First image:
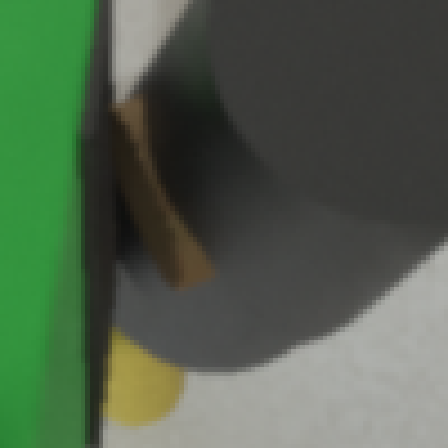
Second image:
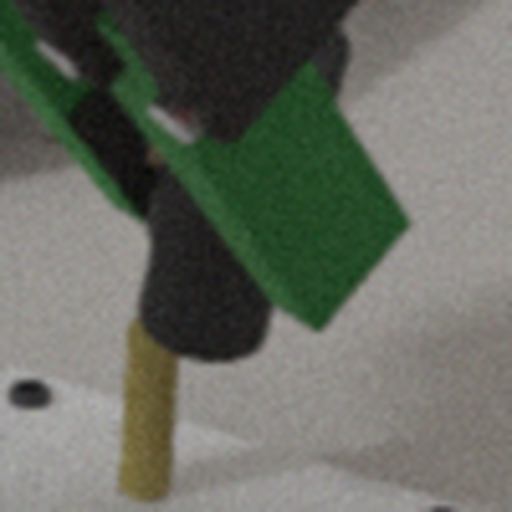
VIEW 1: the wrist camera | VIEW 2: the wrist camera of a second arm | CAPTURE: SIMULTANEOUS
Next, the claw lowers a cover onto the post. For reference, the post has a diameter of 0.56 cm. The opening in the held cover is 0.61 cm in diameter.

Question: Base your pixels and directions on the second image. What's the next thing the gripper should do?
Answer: Swing the cover's back end 7.7 degrees left and 10.4 degrees farther from the camera, pivoting on its bottom. Shift the cover 5 mm left and 2 mm farther from the camera. Then slide it straight on.
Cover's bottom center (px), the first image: [211, 241]
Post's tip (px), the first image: [122, 297]
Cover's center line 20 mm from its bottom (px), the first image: [303, 137]
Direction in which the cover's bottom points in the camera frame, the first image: [-0.21, 0.37, 0.90]
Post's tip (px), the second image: [154, 324]
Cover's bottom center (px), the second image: [202, 321]
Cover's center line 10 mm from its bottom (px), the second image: [220, 243]
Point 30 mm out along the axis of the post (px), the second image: [170, 54]
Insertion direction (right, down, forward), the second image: [-0.05, 0.95, 0.32]
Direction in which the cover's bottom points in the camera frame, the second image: [-0.17, 0.86, 0.48]
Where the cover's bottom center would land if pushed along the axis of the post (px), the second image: [201, 337]
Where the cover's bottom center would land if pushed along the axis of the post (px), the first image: [212, 250]
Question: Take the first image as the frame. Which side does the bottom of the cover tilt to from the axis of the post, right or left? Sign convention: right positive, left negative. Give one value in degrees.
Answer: -12.9
